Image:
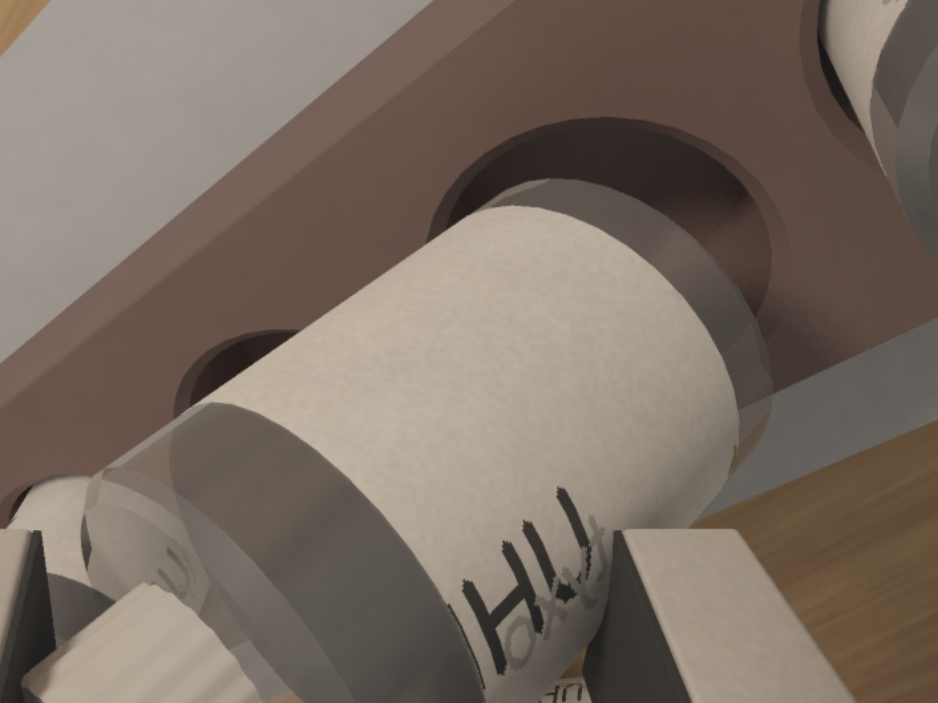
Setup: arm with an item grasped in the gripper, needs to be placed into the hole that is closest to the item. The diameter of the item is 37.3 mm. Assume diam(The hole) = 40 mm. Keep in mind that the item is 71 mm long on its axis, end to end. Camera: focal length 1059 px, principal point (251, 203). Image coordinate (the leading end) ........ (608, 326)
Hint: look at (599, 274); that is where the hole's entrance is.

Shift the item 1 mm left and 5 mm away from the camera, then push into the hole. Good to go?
No. Tilt the item's rear end 32° right, pivoting on its leading end. Then make that move, and guide it straight in.
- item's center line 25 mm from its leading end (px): (468, 450)
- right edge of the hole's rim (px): (773, 276)
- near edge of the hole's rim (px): (597, 132)
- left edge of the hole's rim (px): (440, 273)
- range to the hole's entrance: 14.1 cm
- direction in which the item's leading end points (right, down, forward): [0.73, -0.42, 0.54]
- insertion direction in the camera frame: [0.27, -0.49, 0.83]
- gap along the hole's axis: 18 mm
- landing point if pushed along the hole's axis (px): (607, 240)
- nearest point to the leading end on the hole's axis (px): (599, 362)
